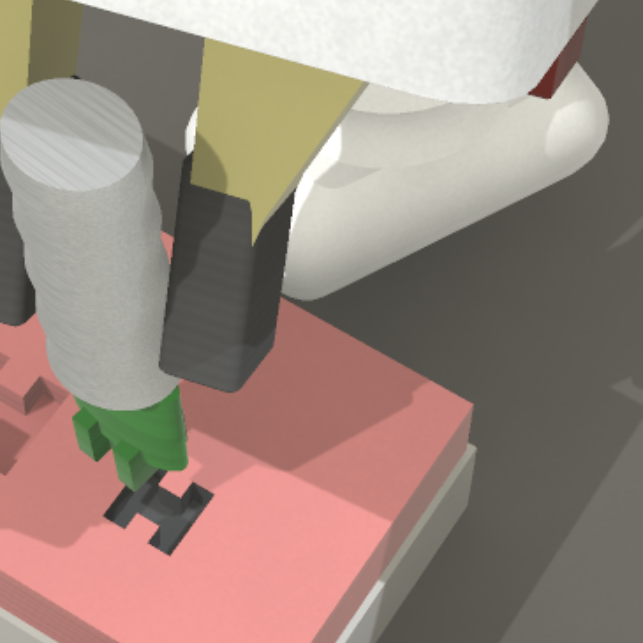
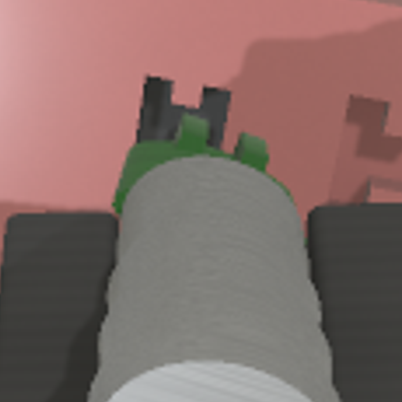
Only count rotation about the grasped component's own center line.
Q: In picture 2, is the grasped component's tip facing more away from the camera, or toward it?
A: Away
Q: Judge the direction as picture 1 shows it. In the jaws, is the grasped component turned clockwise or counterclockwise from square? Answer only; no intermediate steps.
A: Clockwise
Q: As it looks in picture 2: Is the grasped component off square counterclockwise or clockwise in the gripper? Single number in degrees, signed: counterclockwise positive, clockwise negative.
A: -20
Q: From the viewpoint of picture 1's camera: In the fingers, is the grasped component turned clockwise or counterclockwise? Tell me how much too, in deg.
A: 20° clockwise
